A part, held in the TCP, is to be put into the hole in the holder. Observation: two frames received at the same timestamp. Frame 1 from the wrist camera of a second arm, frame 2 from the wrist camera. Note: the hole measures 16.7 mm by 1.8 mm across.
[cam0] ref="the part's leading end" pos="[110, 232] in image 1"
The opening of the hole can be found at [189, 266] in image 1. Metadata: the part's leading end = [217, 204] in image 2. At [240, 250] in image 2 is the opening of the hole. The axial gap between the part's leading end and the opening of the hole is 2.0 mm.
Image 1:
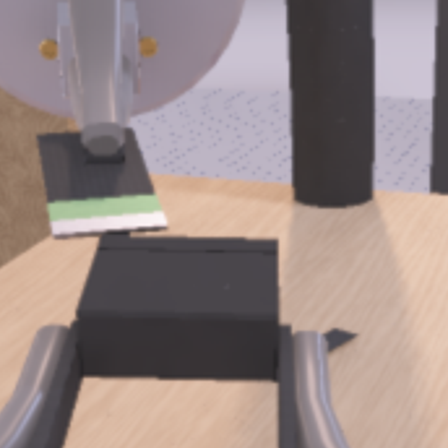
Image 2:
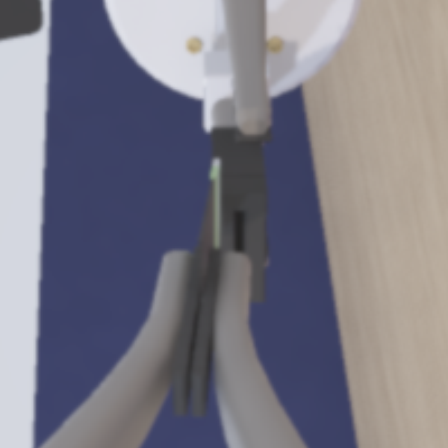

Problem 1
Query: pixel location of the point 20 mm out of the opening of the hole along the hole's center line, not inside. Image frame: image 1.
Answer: [197, 213]

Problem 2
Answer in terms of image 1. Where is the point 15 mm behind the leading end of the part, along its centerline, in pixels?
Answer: [99, 187]

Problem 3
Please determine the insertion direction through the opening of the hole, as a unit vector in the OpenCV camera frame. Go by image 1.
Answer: [-0.01, 0.49, -0.87]

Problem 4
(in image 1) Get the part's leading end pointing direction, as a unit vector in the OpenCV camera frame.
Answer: [0.22, 0.54, -0.81]

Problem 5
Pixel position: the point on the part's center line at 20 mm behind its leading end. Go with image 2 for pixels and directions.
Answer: [208, 249]

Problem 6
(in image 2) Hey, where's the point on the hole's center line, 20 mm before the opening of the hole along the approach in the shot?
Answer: [244, 322]

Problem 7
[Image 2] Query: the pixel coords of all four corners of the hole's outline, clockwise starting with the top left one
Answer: [235, 211], [245, 211], [244, 287], [235, 288]

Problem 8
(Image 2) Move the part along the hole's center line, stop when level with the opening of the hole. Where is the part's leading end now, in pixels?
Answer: [216, 198]

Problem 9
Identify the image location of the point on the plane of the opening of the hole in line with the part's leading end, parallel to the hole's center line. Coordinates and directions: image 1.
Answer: [109, 238]

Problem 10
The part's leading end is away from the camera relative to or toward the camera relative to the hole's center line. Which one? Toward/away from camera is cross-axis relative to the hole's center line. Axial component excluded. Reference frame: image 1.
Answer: toward

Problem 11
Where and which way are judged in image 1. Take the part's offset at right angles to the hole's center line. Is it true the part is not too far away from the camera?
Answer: Yes

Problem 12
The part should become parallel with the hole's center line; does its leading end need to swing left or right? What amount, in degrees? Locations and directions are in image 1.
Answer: 14° left

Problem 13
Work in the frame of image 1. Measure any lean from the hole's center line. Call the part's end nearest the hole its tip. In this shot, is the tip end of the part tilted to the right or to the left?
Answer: It's tilted to the right.
